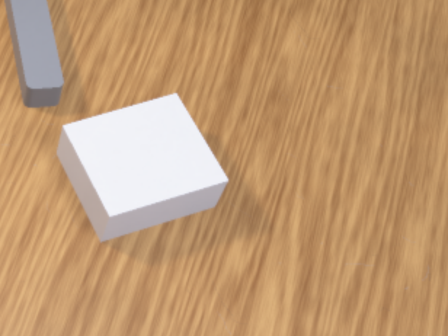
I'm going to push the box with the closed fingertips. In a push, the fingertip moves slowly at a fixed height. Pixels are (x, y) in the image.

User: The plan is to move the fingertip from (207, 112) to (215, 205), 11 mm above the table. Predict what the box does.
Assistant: It slides, and turns clockwise by about 10° (seen from above).
